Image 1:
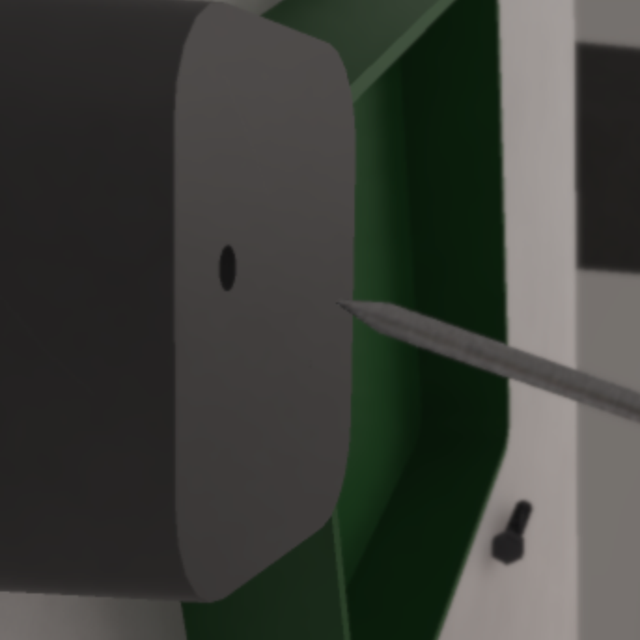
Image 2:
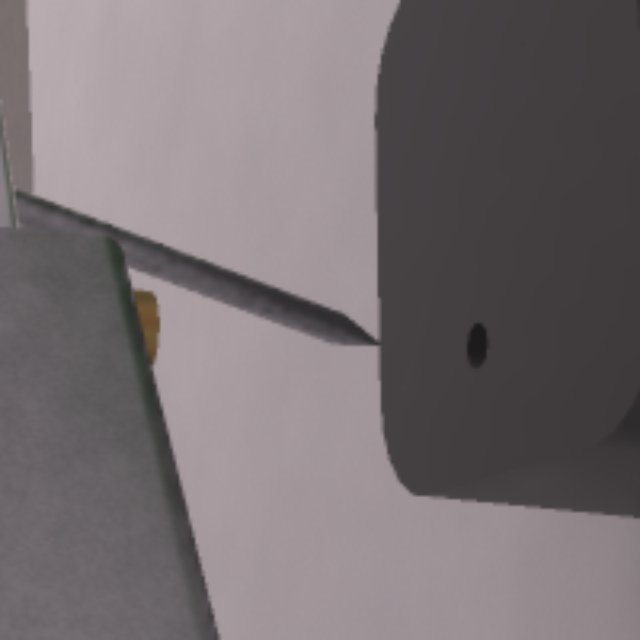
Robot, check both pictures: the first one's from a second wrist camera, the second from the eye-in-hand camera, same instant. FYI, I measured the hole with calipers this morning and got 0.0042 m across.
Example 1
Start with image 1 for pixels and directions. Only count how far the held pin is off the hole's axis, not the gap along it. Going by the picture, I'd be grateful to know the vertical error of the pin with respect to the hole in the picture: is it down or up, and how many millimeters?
Down, 2.2 mm

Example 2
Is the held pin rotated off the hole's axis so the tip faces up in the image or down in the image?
up

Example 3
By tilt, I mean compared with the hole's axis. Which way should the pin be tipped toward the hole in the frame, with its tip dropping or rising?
dropping

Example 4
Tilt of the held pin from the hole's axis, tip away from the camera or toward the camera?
toward

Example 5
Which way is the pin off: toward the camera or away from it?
Toward the camera, 1.1 mm.

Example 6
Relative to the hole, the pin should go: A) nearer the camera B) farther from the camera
B
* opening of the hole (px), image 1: (227,268)
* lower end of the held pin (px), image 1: (336,301)
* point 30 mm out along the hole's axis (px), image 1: (564,294)
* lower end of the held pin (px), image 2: (377,343)
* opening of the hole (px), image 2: (477,345)
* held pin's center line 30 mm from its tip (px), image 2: (84,232)
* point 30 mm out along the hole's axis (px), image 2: (147,310)
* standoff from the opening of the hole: 9.9 mm
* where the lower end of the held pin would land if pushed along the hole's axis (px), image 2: (488,355)
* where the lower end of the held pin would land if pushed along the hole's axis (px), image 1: (222,292)

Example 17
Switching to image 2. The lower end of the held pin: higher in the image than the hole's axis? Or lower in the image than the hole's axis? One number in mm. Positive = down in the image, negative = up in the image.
0.8

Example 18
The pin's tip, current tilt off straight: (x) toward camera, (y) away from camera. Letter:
y

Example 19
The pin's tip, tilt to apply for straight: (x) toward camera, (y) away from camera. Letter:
x
